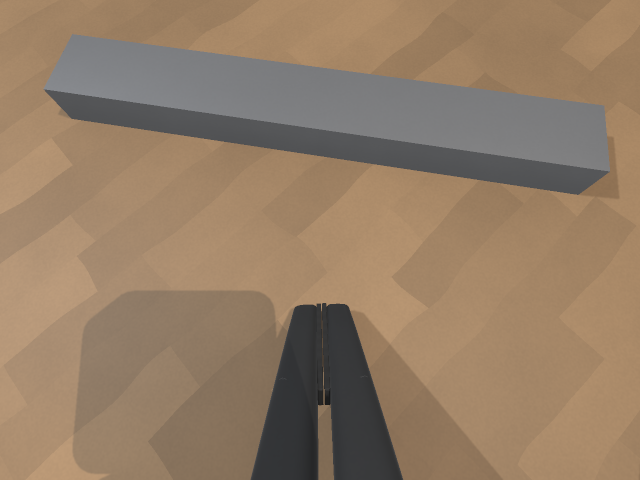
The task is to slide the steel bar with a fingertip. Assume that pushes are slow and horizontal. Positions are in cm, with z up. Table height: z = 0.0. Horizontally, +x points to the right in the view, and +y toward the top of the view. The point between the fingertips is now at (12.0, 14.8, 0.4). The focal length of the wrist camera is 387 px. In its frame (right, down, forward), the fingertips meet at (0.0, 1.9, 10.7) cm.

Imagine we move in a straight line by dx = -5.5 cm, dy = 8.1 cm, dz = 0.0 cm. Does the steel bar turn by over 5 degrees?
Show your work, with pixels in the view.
The push goes from (321, 310) to (164, 79).
In the view, it goes mostly up.
The center of mass is at (319, 112). Projected to the push's height, it's at (319, 118).
The push's line passes left of the center of mass.
Pushing up, left of the center of mass, turns it clockwise.
Answer: Yes.

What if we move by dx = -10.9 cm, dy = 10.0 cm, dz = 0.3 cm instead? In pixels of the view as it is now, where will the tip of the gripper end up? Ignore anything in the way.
(18, 30)
